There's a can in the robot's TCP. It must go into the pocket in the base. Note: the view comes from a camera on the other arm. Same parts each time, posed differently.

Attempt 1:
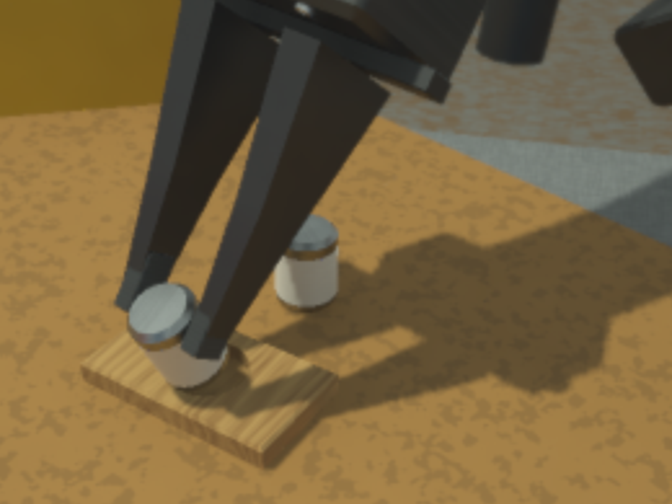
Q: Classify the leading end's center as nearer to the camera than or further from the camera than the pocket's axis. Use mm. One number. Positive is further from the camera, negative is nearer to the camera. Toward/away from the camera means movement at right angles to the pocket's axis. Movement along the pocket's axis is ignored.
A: -2.4

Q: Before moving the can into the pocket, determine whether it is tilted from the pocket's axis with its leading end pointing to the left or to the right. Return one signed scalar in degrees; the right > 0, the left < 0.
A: 20

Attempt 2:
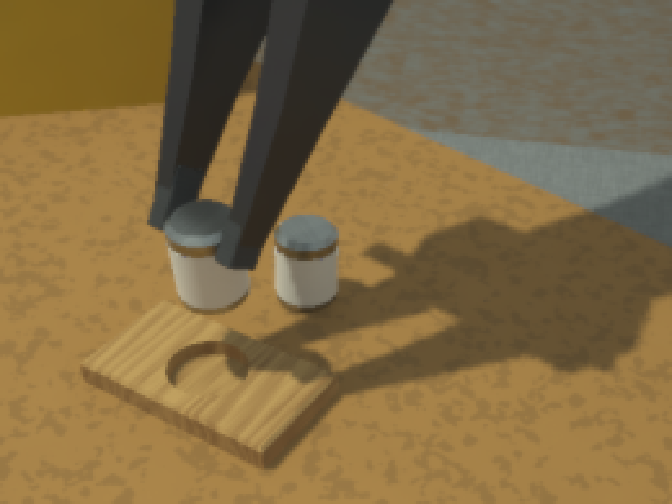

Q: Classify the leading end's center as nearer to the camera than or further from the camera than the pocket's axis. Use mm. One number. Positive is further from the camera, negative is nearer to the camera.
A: 9.4

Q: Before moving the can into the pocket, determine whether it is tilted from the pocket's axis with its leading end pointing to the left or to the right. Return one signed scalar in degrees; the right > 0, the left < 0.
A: 4

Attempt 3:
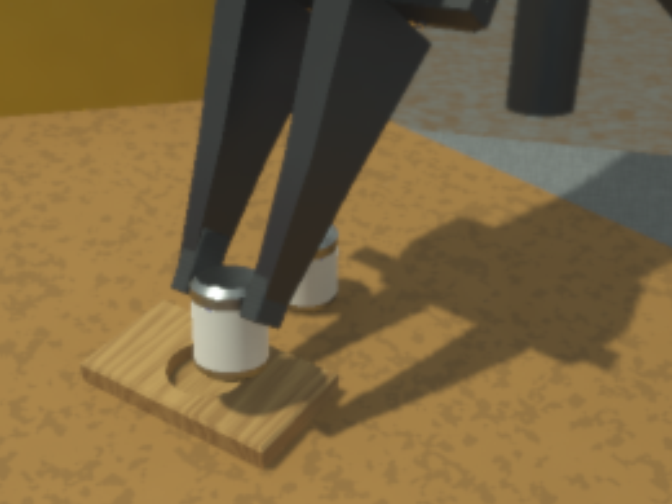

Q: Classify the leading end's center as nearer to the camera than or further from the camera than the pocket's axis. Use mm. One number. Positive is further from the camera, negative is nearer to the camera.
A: -13.6

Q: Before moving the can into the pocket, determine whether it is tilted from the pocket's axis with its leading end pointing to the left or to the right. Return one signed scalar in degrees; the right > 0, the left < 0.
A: -3

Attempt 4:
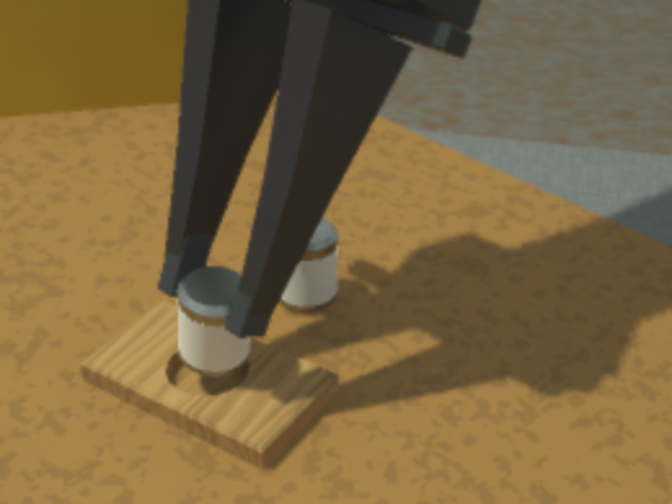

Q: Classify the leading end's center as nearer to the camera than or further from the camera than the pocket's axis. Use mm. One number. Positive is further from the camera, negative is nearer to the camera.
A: 1.5

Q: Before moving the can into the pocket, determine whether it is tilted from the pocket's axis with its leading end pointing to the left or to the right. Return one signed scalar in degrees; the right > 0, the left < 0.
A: -5

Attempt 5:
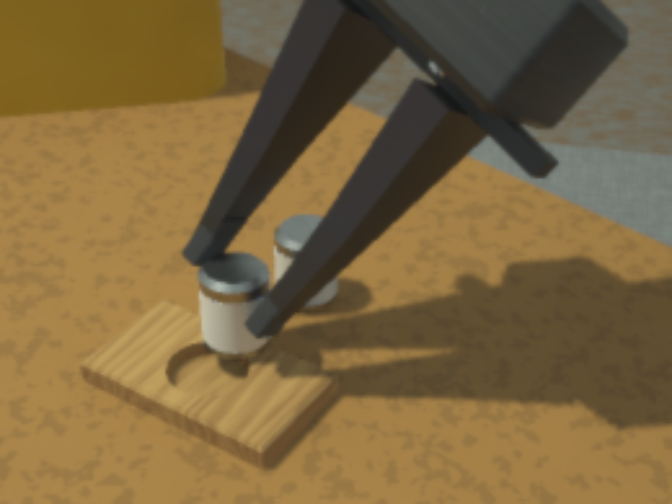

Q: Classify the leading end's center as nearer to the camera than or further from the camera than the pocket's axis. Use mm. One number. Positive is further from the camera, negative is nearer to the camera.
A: 10.8

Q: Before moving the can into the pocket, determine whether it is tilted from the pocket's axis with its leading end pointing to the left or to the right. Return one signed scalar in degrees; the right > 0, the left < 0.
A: -1

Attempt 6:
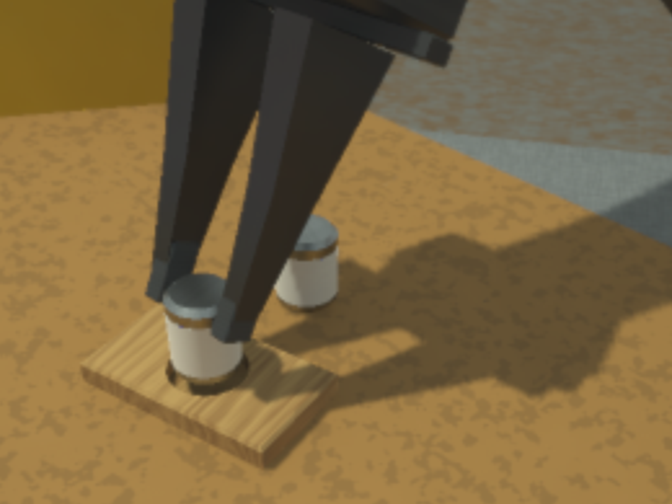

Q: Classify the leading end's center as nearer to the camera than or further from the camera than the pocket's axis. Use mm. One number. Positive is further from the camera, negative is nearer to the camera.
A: 0.0

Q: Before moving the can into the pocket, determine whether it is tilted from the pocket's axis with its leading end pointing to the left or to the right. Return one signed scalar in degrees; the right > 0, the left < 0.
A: 0

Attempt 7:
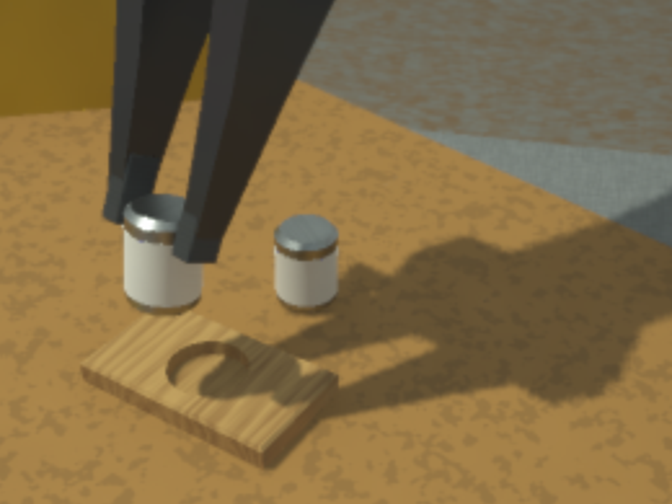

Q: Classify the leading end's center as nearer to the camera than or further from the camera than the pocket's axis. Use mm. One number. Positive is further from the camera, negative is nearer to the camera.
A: -3.1

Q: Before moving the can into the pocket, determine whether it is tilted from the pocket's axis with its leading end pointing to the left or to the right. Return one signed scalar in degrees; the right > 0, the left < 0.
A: -8
